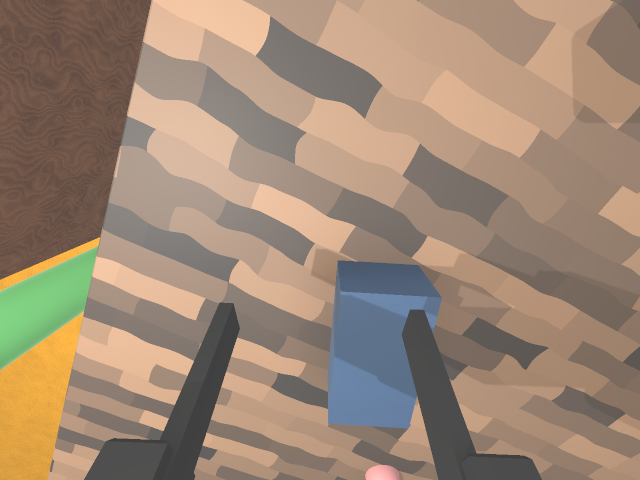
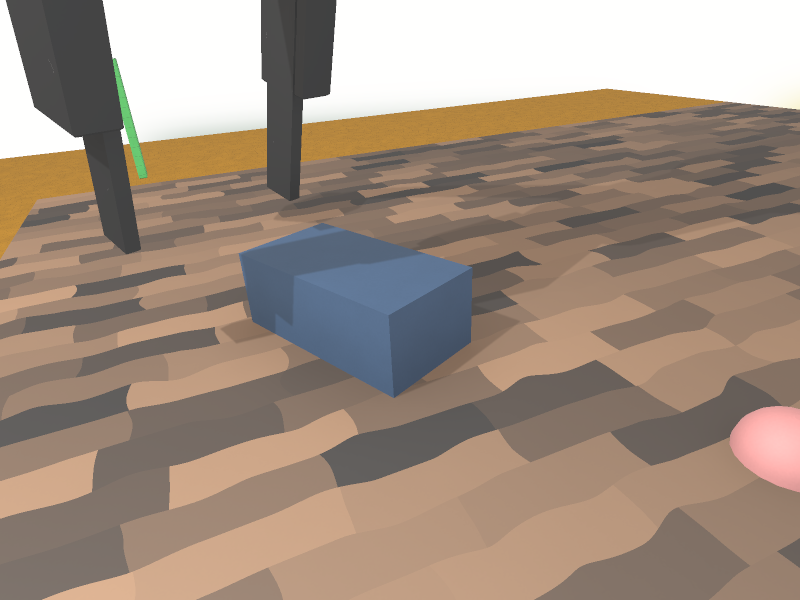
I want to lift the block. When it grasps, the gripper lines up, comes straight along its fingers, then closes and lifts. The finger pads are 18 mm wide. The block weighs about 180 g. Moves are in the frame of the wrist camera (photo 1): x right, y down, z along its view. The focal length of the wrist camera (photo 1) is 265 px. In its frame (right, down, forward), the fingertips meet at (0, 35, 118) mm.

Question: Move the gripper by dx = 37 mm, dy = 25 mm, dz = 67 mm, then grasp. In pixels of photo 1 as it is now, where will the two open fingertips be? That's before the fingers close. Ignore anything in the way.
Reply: (319, 323) and (427, 327)

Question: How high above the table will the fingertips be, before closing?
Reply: 5 mm

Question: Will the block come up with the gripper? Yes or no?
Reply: Yes

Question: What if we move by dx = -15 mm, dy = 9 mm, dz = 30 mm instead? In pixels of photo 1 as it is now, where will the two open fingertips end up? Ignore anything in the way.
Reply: (227, 315) and (361, 320)

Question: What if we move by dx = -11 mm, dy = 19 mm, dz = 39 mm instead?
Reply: (239, 327) and (365, 332)

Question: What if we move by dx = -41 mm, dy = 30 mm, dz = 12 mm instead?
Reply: (162, 368) and (314, 374)

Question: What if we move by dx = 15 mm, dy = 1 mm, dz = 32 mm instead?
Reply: (281, 301) and (414, 306)

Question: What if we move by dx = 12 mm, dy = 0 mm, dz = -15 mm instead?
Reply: (254, 326) and (447, 333)

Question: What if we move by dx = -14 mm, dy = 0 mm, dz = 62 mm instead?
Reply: (245, 289) and (355, 293)

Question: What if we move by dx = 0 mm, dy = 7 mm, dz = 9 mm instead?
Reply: (242, 324) and (399, 329)
